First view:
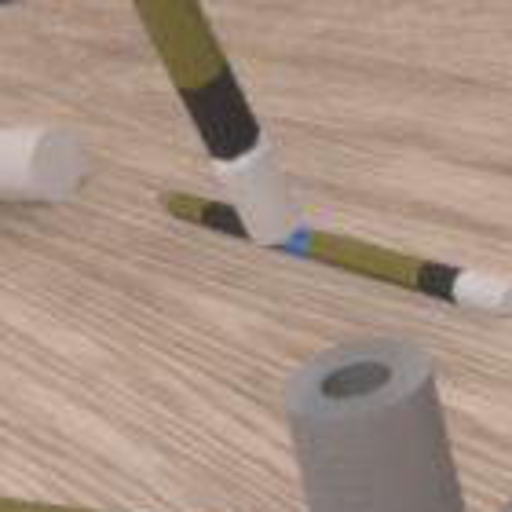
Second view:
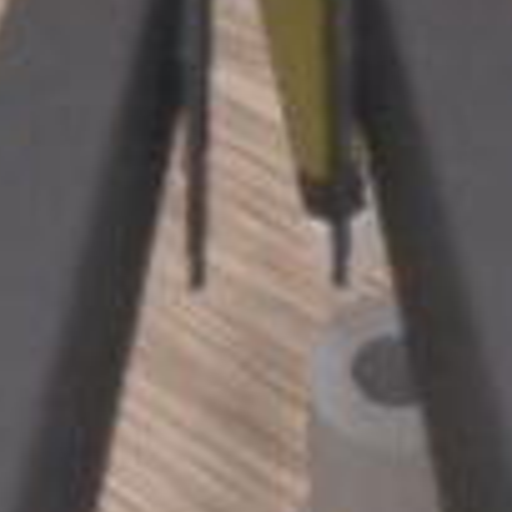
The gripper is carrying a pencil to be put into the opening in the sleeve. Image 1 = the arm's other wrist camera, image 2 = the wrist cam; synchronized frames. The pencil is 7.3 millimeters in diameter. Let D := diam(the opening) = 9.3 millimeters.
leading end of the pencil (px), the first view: (279, 230)
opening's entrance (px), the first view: (355, 376)
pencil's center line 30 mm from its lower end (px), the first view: (184, 40)
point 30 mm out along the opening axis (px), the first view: (301, 150)
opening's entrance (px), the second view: (394, 367)
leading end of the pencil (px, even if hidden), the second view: (345, 249)
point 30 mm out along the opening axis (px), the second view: (396, 176)
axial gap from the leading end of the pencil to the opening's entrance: 20.2 mm
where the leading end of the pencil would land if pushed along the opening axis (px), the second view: (346, 374)
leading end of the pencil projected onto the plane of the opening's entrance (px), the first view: (315, 382)
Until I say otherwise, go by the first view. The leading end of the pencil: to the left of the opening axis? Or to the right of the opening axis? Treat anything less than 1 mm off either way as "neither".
left
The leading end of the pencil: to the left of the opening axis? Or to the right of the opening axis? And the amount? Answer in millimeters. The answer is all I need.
left, 5.2 mm
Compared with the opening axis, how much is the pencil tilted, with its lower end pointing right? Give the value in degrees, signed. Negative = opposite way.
11
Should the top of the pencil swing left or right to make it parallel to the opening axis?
right
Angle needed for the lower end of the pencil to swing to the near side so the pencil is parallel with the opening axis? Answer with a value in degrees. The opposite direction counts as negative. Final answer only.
15
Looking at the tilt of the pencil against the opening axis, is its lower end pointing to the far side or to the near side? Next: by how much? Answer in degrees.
far side, 15°
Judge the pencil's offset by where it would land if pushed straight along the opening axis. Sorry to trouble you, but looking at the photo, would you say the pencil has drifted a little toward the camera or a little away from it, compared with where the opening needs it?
away
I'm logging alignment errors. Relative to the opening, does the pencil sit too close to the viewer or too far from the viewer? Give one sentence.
It sits too far from the viewer.
